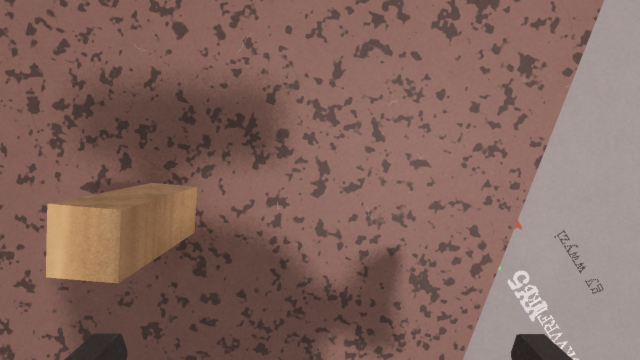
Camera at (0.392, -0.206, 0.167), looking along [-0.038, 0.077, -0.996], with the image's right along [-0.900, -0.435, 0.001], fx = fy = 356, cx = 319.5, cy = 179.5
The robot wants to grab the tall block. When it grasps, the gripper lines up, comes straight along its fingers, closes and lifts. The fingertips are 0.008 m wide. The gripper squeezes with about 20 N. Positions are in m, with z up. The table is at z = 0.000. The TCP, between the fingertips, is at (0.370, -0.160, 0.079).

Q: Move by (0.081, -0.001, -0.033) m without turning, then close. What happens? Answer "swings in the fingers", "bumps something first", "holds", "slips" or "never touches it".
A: holds

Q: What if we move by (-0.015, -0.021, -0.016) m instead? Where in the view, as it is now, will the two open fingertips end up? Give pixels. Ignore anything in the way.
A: (225, 274) and (559, 275)
